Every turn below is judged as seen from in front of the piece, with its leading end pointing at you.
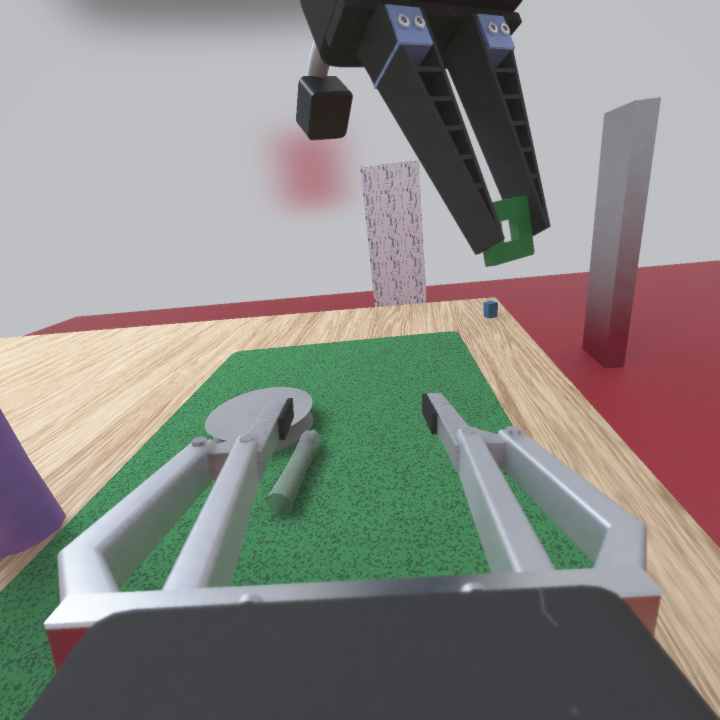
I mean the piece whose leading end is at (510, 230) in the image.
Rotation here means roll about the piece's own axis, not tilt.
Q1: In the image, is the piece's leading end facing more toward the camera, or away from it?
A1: toward

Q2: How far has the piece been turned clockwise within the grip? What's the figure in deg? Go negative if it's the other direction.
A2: 0
